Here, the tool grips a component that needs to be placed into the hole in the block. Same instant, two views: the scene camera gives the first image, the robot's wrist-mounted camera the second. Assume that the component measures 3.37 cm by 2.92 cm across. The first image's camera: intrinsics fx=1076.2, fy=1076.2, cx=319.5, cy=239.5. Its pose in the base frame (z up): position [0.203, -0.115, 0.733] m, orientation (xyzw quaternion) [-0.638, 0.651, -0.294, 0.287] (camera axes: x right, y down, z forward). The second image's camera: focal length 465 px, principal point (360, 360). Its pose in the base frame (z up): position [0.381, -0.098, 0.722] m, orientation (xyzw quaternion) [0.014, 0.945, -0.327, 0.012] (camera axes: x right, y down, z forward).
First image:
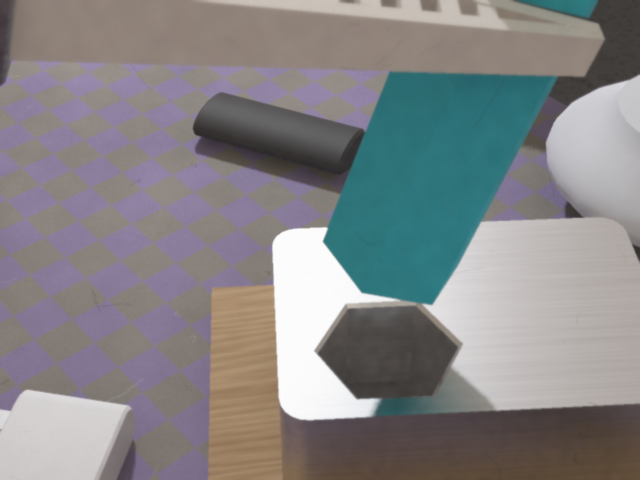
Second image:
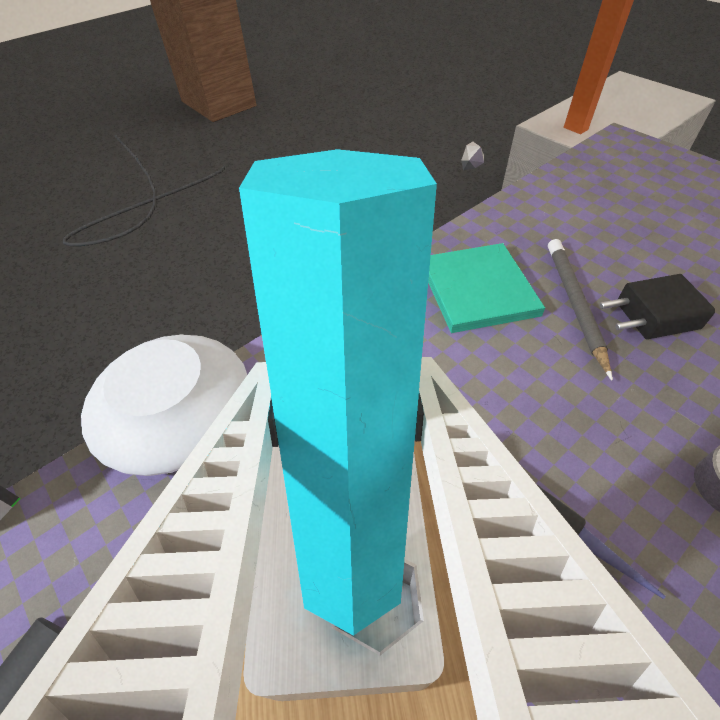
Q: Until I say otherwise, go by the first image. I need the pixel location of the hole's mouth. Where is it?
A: (388, 347)

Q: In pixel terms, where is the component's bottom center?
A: (390, 254)

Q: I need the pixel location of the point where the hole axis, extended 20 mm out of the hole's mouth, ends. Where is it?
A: (392, 288)

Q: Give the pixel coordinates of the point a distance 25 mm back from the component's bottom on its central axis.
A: (427, 174)

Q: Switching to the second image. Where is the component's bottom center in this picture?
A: (351, 578)

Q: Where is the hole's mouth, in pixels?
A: (375, 595)

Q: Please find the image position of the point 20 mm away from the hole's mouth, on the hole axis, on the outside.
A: (375, 581)

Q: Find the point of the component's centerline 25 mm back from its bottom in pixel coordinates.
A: (350, 531)

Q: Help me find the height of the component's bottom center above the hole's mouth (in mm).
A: 24

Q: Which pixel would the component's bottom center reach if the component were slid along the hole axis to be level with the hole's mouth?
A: (354, 595)

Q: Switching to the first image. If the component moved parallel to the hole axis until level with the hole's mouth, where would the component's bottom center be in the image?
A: (386, 325)

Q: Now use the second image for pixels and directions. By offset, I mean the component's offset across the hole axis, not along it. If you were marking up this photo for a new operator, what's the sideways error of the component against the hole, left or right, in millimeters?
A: Left, 7 mm

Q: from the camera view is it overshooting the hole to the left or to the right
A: to the left

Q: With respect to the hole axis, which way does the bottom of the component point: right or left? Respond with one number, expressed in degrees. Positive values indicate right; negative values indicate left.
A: -1

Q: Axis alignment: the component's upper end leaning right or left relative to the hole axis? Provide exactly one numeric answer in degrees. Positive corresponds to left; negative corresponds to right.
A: -1

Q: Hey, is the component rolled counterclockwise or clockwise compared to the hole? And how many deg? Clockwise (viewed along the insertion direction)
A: 0°

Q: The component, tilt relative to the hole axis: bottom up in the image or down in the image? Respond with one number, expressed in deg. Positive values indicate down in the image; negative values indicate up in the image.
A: 16
